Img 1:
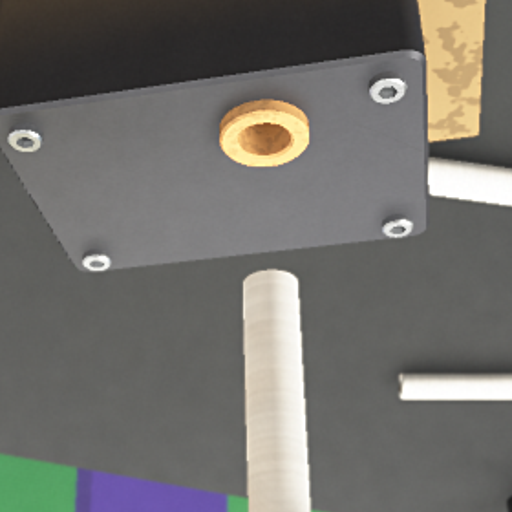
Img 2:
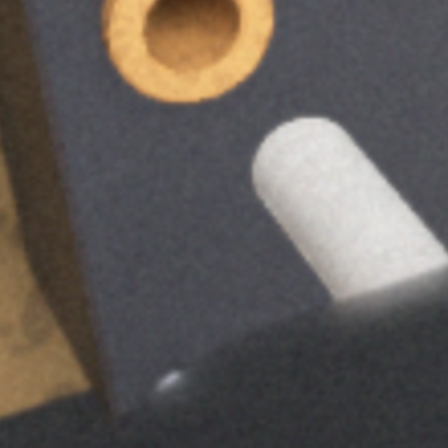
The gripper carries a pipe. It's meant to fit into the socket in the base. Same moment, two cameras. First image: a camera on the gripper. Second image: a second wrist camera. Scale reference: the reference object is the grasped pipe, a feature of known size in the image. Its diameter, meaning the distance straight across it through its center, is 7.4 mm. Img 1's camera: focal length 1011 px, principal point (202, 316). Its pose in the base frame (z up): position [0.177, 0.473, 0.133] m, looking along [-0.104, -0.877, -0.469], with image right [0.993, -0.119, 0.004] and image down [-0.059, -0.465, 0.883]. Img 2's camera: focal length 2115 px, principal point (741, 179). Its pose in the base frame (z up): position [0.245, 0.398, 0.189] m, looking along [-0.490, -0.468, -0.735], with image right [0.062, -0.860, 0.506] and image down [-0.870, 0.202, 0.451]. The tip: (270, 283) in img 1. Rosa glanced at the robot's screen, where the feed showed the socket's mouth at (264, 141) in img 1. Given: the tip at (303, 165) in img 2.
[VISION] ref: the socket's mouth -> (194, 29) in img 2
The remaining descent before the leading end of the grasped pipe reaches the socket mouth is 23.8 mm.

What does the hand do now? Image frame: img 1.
It's lined up and straight, so push it straight in.
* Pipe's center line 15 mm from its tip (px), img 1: (274, 385)
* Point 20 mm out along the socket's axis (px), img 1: (269, 259)
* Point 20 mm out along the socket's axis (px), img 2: (283, 141)
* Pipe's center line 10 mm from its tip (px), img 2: (356, 232)
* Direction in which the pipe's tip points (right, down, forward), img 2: [-0.51, -0.45, 0.74]
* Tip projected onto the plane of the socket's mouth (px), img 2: (195, 29)
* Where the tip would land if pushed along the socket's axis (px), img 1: (264, 141)
